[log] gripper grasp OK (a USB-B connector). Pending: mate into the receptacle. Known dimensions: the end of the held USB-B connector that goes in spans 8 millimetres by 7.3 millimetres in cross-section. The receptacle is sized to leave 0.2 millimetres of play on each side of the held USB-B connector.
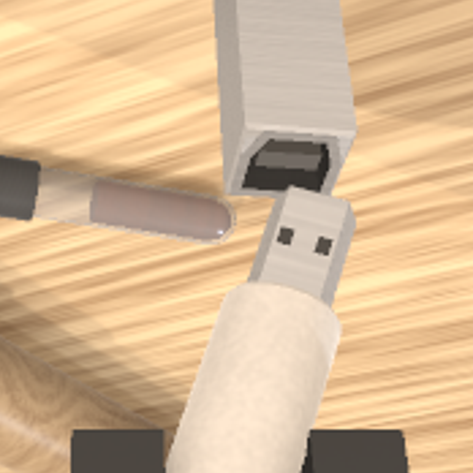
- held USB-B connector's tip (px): [314, 214]
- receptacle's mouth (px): [288, 166]
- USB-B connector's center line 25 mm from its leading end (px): [241, 443]
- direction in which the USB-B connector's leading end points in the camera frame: [0.33, -0.86, 0.39]
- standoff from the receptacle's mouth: 9.2 mm
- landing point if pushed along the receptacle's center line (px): [307, 142]
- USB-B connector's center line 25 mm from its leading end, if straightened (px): [339, 447]
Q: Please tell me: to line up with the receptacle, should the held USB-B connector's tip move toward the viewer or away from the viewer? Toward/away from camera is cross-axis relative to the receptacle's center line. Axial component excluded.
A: away
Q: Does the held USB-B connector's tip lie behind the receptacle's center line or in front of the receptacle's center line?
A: in front
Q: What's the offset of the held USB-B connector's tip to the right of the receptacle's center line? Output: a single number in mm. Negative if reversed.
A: 2.0
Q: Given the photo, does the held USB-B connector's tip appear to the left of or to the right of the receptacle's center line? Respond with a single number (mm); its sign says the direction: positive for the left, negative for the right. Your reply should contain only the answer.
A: -2.0
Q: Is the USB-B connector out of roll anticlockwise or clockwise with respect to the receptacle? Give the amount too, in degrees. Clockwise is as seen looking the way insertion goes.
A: anticlockwise, 6°
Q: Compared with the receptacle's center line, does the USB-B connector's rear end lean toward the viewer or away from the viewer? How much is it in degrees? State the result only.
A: away, 1°
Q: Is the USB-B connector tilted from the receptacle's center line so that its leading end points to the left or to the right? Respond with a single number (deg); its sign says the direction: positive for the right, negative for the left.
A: 19
